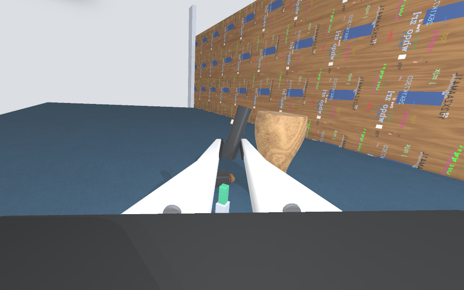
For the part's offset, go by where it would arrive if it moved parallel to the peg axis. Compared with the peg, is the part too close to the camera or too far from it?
Too close
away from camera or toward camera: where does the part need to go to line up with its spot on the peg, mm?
away from camera, 8.8 mm
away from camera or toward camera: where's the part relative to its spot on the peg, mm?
toward camera, 8.8 mm
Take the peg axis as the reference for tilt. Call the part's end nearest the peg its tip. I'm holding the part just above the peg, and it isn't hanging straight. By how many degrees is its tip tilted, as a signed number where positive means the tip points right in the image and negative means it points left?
-14°
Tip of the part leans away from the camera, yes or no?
No
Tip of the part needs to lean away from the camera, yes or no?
Yes
